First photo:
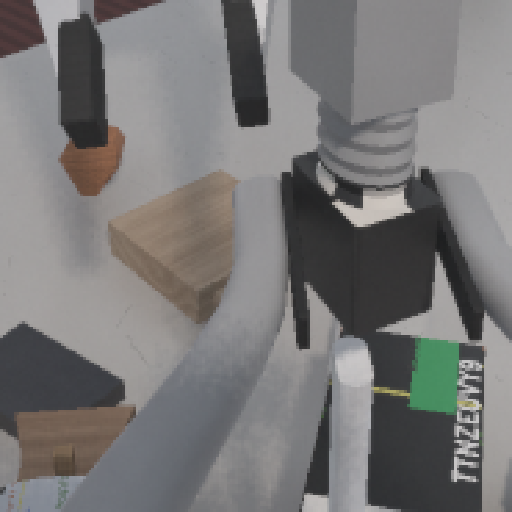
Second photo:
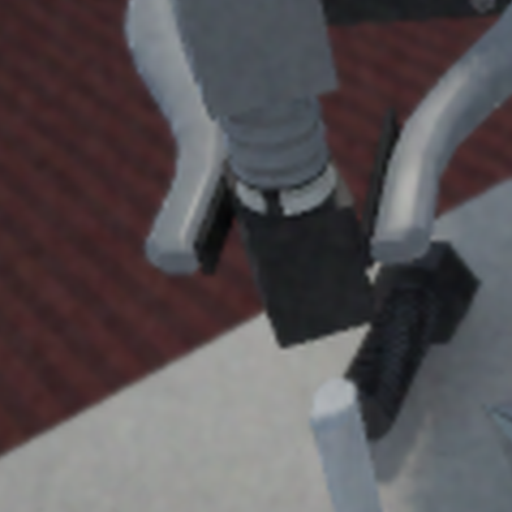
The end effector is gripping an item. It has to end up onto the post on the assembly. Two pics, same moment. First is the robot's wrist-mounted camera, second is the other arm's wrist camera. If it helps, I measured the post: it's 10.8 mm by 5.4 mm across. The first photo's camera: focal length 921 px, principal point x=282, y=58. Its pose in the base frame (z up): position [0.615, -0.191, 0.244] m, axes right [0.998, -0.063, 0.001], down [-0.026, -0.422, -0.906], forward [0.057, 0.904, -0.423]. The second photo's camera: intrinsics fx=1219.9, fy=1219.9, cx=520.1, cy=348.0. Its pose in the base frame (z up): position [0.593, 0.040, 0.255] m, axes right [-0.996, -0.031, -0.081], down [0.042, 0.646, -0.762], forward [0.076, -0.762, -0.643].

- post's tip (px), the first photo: x=352, y=360
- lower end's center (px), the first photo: x=358, y=285
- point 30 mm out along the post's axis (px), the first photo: x=359, y=196
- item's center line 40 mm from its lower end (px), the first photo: x=371, y=29
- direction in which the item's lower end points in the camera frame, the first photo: [0.00, 0.90, 0.43]
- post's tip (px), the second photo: x=332, y=404
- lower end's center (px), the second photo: x=313, y=298
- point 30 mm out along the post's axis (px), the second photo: x=289, y=227
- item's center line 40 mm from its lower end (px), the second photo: x=245, y=13
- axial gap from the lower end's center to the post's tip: 17 mm
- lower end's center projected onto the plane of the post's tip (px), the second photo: x=335, y=391
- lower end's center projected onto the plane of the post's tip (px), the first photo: x=354, y=374

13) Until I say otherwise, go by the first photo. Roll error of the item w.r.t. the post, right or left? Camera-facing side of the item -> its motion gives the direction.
right

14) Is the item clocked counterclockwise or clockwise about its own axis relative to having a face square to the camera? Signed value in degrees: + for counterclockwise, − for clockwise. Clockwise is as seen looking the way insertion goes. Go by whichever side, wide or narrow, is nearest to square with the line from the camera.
33

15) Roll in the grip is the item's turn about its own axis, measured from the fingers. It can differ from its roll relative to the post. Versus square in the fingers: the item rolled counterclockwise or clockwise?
counterclockwise

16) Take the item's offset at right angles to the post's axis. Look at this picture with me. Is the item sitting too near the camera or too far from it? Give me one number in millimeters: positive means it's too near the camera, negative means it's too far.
+3 mm

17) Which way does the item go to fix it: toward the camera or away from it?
Away from the camera, 3 mm.

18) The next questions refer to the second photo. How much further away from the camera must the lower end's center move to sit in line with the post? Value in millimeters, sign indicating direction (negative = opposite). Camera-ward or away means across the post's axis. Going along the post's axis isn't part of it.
-3
